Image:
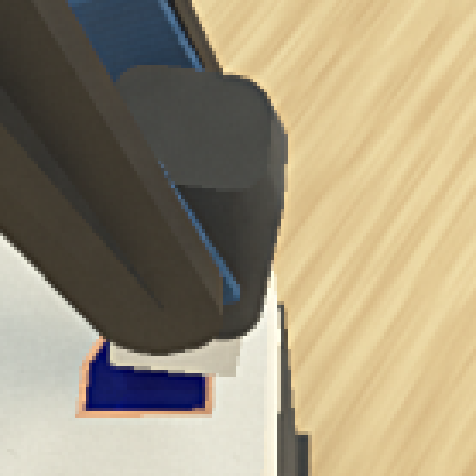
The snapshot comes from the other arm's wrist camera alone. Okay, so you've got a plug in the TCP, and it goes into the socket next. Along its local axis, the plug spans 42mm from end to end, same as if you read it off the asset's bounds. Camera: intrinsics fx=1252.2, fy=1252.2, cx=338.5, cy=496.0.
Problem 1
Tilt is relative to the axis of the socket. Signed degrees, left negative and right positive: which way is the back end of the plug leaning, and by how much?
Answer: +7°
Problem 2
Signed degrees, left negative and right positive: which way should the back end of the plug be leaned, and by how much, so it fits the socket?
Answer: -7°
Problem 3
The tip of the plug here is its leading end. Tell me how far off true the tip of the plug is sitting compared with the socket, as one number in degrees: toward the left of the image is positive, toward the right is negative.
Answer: 7°
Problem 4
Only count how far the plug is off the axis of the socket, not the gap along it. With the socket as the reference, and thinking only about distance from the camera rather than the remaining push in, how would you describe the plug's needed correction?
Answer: Further from the camera
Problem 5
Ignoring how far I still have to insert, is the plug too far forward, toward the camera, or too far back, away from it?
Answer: It's too far forward.
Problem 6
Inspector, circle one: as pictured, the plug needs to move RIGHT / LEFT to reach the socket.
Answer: Left
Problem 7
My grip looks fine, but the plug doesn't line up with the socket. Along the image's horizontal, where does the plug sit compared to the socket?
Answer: To the right of it.
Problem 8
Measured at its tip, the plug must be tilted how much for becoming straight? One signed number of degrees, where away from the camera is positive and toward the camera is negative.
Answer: -10°
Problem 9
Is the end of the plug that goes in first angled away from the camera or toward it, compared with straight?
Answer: away
